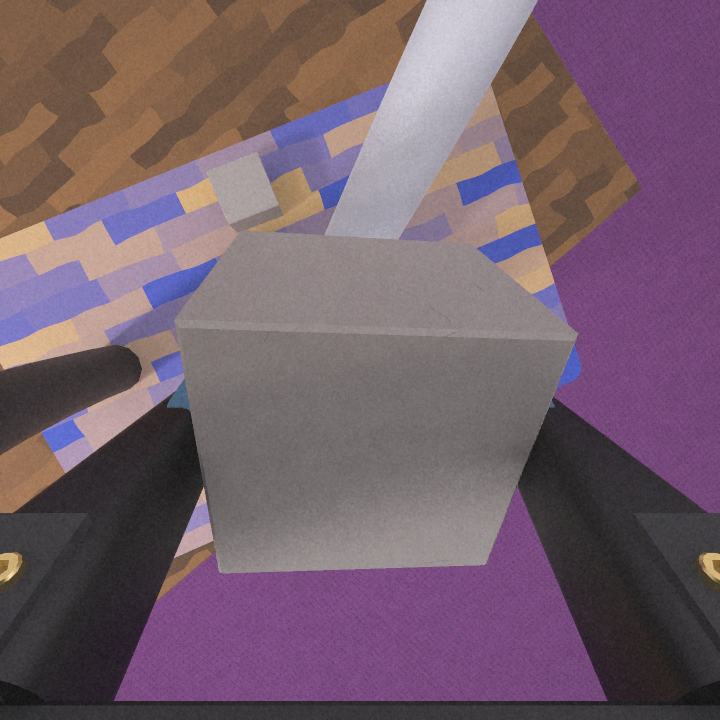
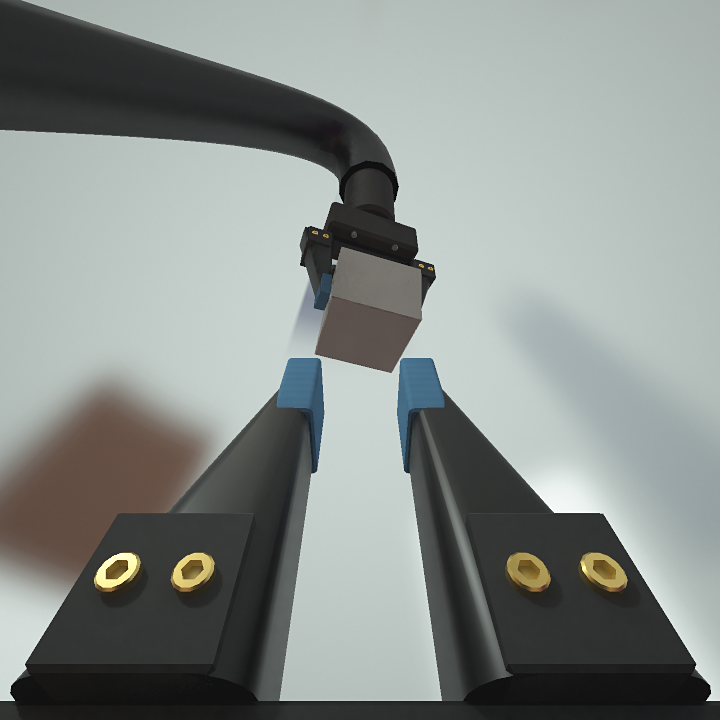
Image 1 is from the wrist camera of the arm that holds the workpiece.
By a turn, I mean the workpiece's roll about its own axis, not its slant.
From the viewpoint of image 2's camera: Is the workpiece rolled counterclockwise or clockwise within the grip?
Counterclockwise
